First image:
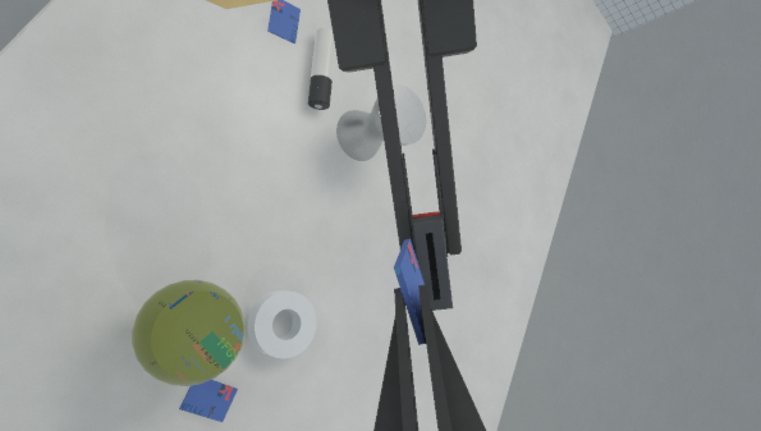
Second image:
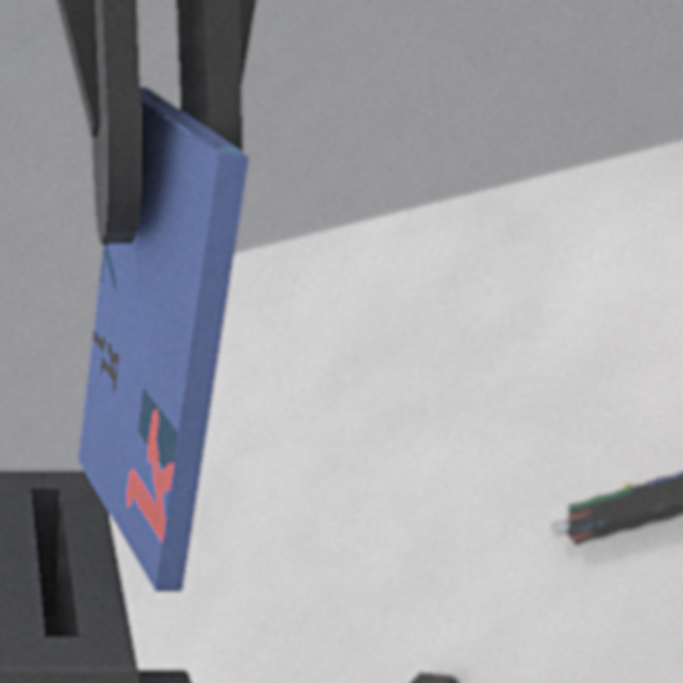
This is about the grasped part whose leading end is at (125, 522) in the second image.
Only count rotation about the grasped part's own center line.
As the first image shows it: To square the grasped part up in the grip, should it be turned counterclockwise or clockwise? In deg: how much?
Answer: 10 degrees clockwise

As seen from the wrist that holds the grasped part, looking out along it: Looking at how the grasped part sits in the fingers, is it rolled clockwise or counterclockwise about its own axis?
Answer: counterclockwise

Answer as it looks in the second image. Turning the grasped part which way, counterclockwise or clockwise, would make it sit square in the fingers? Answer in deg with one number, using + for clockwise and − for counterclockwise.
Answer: 10
